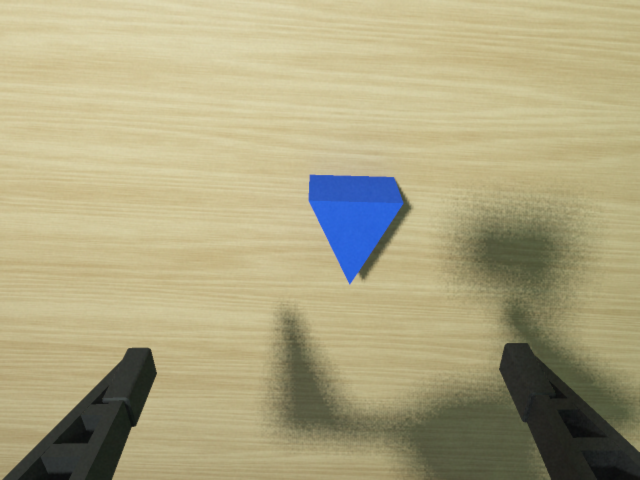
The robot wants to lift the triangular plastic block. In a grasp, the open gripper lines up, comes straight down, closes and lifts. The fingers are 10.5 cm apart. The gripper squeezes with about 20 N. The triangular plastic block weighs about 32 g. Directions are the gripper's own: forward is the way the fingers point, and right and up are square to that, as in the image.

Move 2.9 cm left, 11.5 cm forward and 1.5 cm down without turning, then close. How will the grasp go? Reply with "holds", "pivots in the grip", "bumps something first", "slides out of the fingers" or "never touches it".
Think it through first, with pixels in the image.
Open fingertips: (170, 226) and (369, 223)
Their height above the table: 1.6 cm
Way in: a finger hits the triangular plastic block at (385, 230).
Answer: bumps something first
